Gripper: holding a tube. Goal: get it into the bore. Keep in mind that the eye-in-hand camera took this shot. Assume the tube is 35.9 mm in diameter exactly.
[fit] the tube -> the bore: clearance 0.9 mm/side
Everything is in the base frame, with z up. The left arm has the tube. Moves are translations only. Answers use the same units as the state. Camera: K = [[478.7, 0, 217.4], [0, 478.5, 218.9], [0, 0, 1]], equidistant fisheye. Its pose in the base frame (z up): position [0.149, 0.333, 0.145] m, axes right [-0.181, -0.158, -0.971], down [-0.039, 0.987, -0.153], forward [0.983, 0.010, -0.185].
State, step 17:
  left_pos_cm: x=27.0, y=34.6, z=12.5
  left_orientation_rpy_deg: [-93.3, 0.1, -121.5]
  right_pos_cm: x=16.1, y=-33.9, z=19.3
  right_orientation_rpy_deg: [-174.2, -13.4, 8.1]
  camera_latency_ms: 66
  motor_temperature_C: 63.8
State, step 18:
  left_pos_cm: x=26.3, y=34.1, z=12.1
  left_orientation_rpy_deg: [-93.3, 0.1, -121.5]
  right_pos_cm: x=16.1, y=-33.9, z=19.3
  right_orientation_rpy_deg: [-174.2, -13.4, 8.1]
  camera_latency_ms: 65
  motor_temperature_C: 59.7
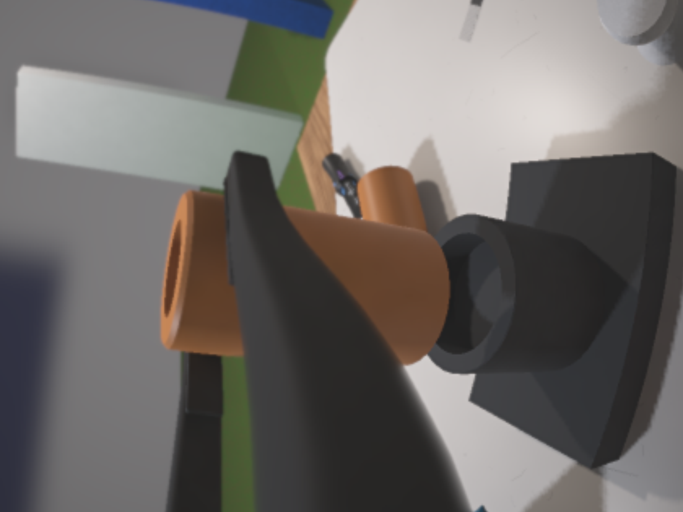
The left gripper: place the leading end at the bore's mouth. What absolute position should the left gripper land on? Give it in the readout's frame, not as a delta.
x=27.4, y=34.0, z=9.4
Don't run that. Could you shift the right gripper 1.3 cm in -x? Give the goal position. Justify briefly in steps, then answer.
Now at x=16.1, y=-33.9, z=19.3
Move by x=-1.3, y=0.0, z=0.0
x: 16.1 - 1.3 = 14.8
y: -33.9 + 0.0 = -33.9
z: 19.3 + 0.0 = 19.3
Final answer: x=14.8, y=-33.9, z=19.3
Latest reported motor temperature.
59.7 C
